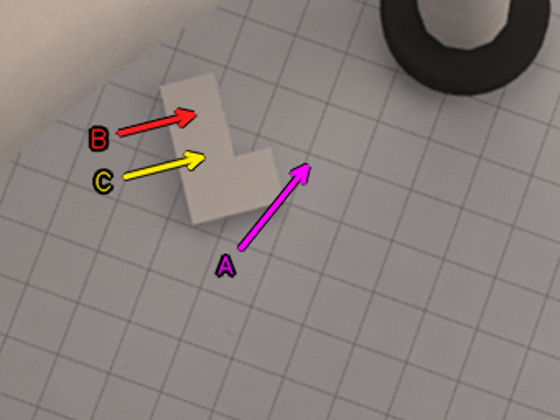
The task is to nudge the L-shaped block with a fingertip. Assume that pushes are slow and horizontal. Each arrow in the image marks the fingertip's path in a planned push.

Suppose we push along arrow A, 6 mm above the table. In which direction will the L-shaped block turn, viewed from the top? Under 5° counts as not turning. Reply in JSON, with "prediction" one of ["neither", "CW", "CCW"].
{"prediction": "CCW"}
